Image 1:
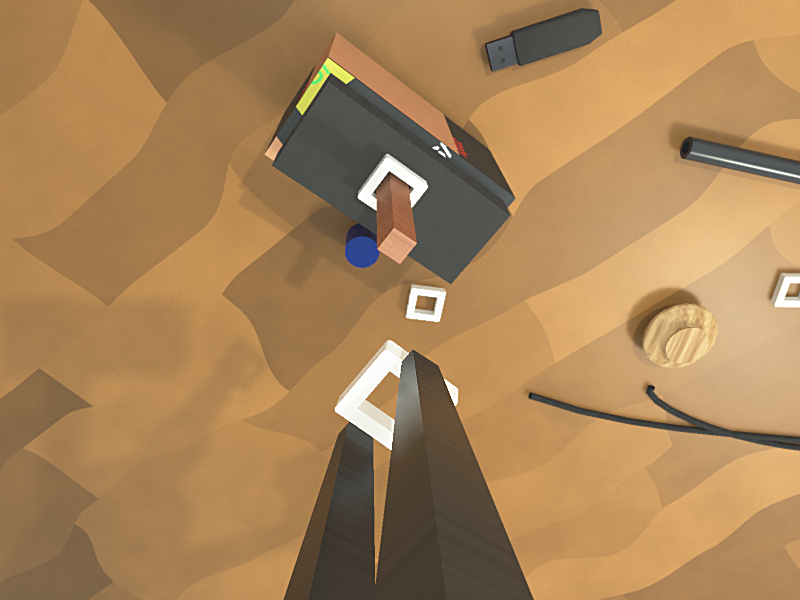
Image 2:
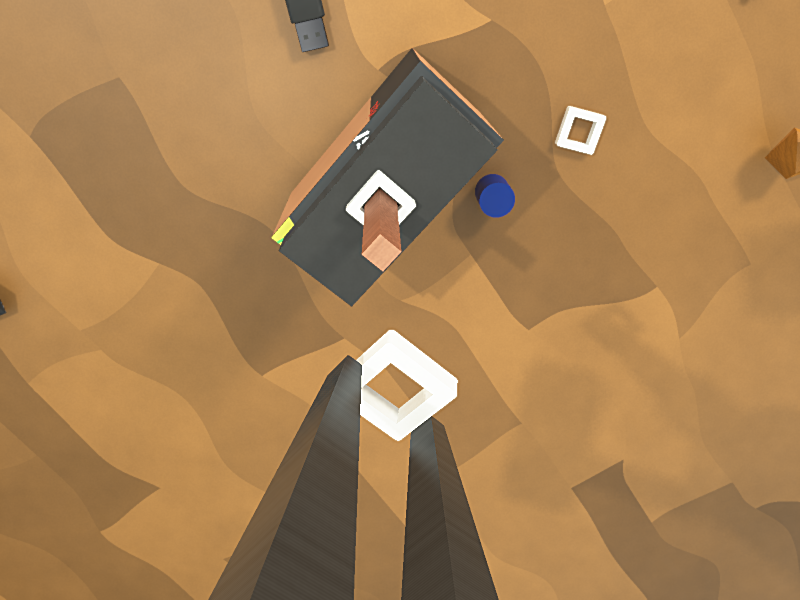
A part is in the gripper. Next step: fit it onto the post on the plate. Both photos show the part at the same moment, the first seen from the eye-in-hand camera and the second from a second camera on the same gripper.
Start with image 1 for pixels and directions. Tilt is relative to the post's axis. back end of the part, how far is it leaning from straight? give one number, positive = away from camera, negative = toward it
-7°

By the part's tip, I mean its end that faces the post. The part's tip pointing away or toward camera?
away

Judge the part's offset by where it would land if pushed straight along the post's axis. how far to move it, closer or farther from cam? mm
closer, 2.7 mm

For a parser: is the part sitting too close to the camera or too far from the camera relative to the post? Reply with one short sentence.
It is too far from the camera.

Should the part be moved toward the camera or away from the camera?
toward the camera

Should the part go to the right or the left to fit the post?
It should go to the right.

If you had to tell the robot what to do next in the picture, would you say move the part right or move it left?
I'd say move it right.

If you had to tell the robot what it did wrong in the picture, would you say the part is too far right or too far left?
I'd say it's too far left.

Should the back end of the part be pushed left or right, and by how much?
Right, 8°

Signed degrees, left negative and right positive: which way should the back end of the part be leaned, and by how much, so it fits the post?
+8°
